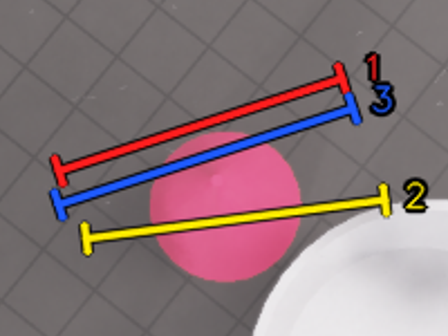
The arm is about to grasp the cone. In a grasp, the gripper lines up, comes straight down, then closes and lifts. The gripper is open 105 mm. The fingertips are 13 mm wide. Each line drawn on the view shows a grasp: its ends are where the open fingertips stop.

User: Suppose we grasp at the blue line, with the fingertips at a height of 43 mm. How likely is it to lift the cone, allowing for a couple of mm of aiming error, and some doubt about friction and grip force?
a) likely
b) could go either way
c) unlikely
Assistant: c
